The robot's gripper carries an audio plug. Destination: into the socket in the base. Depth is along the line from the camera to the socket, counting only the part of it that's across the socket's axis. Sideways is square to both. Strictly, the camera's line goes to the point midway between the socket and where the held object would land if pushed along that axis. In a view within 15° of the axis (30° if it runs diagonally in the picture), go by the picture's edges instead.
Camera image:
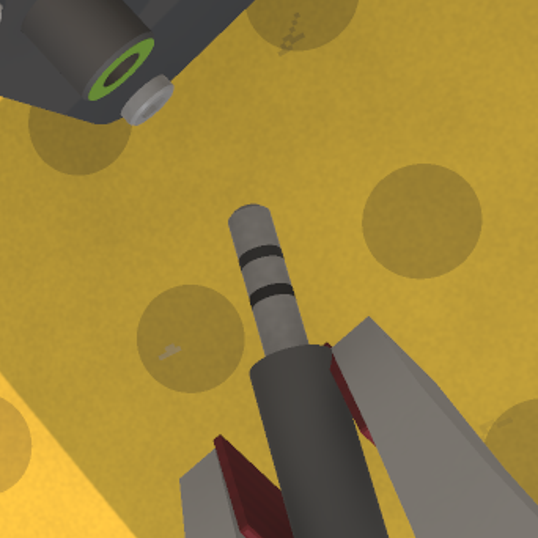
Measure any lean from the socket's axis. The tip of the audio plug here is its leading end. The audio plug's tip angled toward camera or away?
away

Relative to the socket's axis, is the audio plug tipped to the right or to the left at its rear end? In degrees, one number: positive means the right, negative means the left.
-23

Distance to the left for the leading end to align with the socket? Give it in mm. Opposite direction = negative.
-0.2

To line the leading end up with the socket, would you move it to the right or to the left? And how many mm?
0.2 mm right
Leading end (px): [247, 211]
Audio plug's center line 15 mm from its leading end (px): [294, 375]
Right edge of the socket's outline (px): [139, 52]
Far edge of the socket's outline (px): [125, 73]
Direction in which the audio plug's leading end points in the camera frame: [-0.16, -0.89, 0.42]
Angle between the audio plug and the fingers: 43°
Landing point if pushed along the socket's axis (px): [119, 71]
